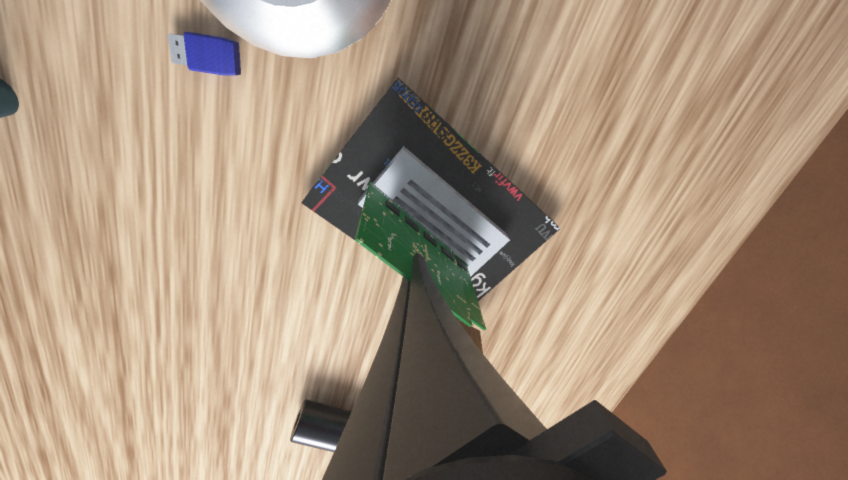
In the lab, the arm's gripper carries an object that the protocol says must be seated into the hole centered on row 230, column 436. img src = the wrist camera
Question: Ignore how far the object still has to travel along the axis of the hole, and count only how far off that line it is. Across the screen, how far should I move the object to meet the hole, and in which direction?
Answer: 12.9 mm to the right
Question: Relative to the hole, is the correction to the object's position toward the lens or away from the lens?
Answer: Away from the lens
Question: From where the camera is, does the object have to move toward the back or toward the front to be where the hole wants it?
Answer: back
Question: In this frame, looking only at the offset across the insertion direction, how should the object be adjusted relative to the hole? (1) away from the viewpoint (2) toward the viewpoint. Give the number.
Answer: 1
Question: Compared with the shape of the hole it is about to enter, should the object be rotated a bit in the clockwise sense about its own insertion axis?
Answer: No
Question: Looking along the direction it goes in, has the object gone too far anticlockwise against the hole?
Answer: No
